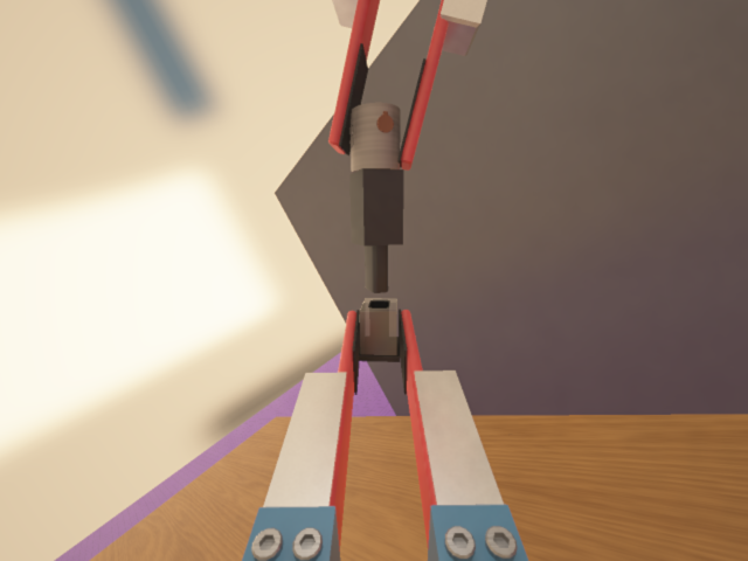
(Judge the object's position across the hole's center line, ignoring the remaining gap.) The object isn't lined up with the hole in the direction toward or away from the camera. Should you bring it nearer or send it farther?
Farther
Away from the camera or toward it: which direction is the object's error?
Toward the camera.
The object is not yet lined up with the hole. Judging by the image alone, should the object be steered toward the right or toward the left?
Toward the right
